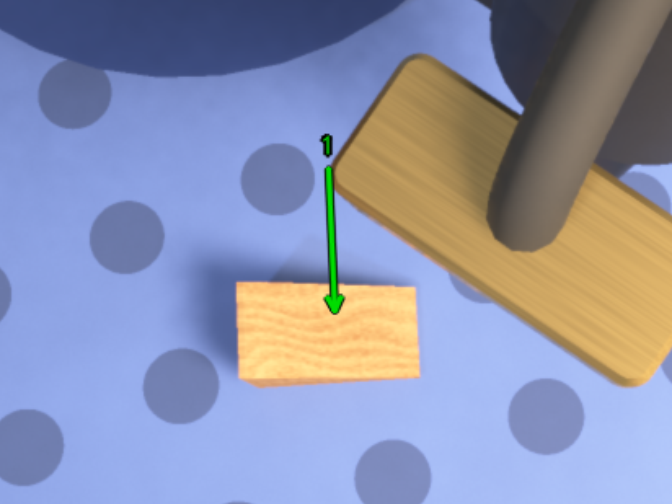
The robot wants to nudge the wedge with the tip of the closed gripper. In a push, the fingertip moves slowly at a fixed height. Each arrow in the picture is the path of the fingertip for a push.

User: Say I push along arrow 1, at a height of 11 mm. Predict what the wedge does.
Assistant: It slides, and turns clockwise by about 25° (seen from above).
